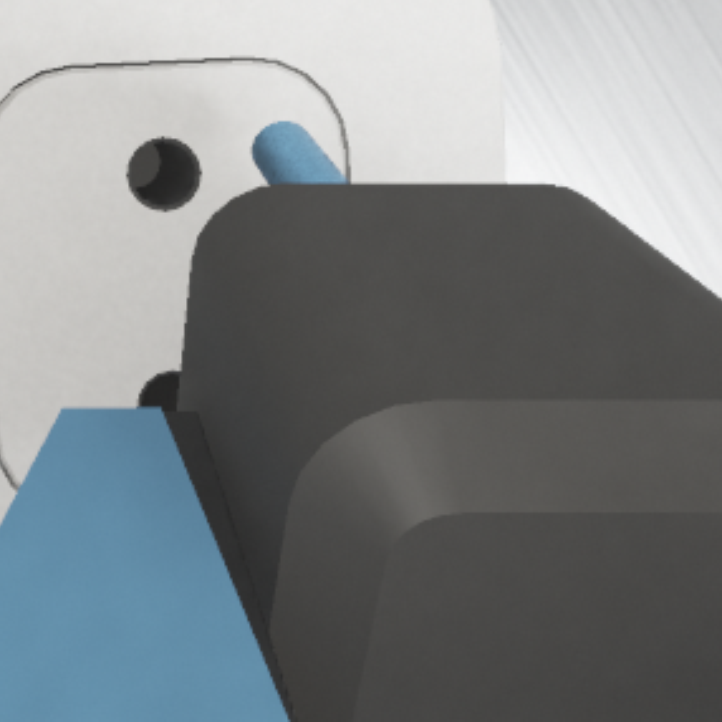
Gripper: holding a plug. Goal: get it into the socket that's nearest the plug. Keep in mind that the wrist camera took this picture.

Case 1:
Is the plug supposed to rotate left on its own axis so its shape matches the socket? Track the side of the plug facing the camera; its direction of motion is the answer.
yes
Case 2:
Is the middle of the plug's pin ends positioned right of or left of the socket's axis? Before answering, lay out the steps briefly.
Tip at (264, 259), socket at (169, 290)
Gap along the axis ≈ 4.2 mm
Pushed straight in, it lands at (250, 251)
Its miss has a component of 81.5 px right
Scale that way ≈ 12.36 px/mm
Offset = 81.5 / 12.36 = 6.6 mm
Answer: right
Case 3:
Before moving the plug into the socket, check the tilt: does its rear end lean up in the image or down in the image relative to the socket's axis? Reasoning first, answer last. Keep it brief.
Tip at (264, 259)
30 mm back along its center line: (437, 577)
If it were straight, that would be at (442, 363)
The difference has a component of 230.6 px down in the image
At about 21.34 px/mm, that's 230.6 / 21.34 = 10.8 mm
Its rear end leans asin(10.8 / 30) = 21° that way, so its tip points up in the image
Answer: down
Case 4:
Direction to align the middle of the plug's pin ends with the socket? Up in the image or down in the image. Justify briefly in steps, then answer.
Tip at (264, 259), socket at (169, 290)
Gap along the axis ≈ 4.2 mm
Pushed straight in, it lands at (250, 251)
Its miss has a component of 39.8 px up in the image
Scale that way ≈ 12.29 px/mm
Offset = 39.8 / 12.29 = 3.2 mm
Answer: down
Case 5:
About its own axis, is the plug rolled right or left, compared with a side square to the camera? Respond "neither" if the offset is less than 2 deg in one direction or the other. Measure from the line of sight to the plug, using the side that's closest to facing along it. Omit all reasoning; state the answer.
right
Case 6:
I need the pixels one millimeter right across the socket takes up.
12.3
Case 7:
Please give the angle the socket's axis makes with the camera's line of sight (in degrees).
14 deg
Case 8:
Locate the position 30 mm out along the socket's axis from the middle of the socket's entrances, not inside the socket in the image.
(271, 405)
